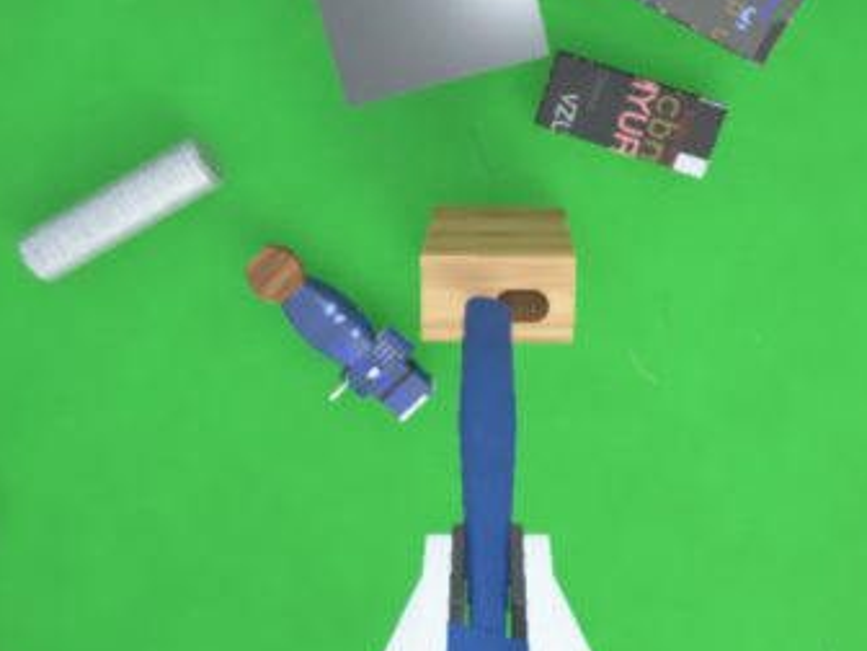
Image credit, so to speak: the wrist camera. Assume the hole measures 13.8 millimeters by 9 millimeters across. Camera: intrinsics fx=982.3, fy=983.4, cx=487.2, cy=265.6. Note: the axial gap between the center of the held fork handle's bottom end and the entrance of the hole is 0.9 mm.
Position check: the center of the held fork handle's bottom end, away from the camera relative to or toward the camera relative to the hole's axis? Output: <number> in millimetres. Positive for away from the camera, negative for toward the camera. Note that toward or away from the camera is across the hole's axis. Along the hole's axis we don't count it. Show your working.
Leading end at (487, 304), hole at (522, 306)
Gap along the axis ≈ 0.9 mm
Pushed straight in, it lands at (487, 303)
Its miss has a component of 3.0 px toward the camera
Scale that way ≈ 3.78 px/mm
Offset = 3.0 / 3.78 = 0.8 mm
So: -0.8
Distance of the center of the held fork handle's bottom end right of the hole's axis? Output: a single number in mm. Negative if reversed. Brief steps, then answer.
Leading end at (487, 304), hole at (522, 306)
Gap along the axis ≈ 0.9 mm
Pushed straight in, it lands at (487, 303)
Its miss has a component of 34.3 px left
Scale that way ≈ 4.02 px/mm
Offset = 34.3 / 4.02 = 8.5 mm
So: -8.5
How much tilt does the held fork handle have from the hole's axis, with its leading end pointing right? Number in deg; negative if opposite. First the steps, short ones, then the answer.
Leading end at (487, 304)
50 mm back along its center line: (487, 408)
If it were straight, that would be at (484, 392)
The difference has a component of 3.2 px right
At about 5.0 px/mm, that's 3.2 / 5.0 = 0.6 mm
Its rear end leans asin(0.6 / 50) = 1° that way, so its leading end points left
So: -1
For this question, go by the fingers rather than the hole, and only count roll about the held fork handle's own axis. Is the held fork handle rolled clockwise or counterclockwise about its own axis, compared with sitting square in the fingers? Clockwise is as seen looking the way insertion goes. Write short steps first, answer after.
Across its leading end, its midline runs from (474, 300) to (501, 309)
Square in the fingers, that would run from (473, 304) to (501, 304)
So it's rolled about 19° clockwise
So: Clockwise
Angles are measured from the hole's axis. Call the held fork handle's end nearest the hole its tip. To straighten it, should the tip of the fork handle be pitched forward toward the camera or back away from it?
The tip should be pitched back away from the camera.
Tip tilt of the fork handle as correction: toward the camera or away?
As correction, the tip should be tilted 4° away from the camera.
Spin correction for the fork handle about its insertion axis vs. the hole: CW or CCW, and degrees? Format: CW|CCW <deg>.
CCW 19
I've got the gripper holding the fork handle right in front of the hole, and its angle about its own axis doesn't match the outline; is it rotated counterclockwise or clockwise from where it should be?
It's rotated 19° clockwise from where it should be.
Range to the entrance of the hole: 24.5 cm
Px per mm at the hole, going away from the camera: 3.8
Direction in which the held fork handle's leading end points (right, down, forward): [0.00, -0.38, 0.93]
